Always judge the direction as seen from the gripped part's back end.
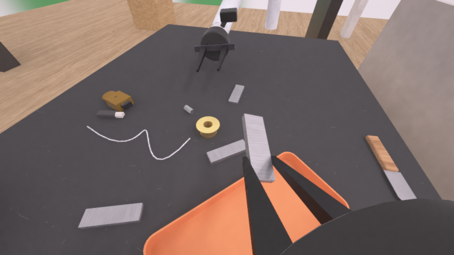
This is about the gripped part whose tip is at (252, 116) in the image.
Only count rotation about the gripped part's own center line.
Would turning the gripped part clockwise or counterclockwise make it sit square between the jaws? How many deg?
counterclockwise, 16°

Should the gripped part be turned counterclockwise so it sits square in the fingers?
yes
